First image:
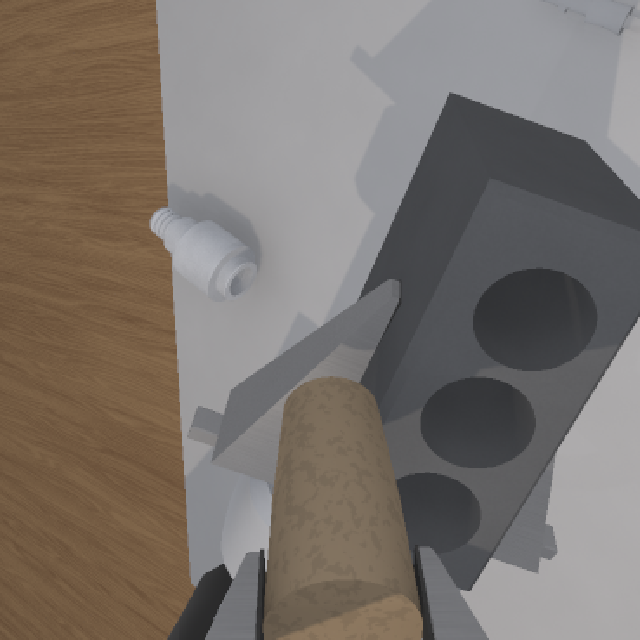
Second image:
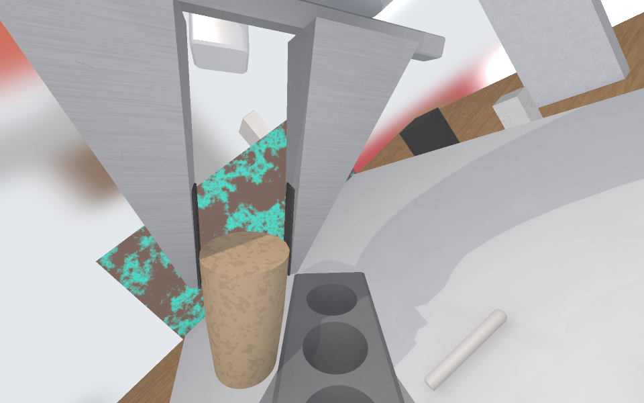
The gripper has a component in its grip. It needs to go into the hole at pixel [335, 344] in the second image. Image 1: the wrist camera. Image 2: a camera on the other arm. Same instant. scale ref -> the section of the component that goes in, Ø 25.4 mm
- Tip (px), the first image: [330, 412]
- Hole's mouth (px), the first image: [477, 424]
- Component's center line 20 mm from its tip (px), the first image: [335, 493]
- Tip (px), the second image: [246, 359]
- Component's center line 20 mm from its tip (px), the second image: [246, 314]
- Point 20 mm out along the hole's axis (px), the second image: [334, 301]
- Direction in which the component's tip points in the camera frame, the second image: [-0.09, 0.95, 0.30]
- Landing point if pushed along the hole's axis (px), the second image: [247, 364]
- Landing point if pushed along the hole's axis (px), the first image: [331, 404]
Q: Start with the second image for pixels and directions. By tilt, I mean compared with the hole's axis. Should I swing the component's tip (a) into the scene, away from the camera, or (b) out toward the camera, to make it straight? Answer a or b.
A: b
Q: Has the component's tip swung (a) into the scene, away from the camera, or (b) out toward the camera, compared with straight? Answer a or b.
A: a
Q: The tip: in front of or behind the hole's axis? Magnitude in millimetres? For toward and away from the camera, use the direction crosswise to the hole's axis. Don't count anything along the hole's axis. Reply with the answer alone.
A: 3.0 mm in front
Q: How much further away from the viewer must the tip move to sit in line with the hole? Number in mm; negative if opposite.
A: 3.0
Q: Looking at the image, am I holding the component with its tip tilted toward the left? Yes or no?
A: Yes
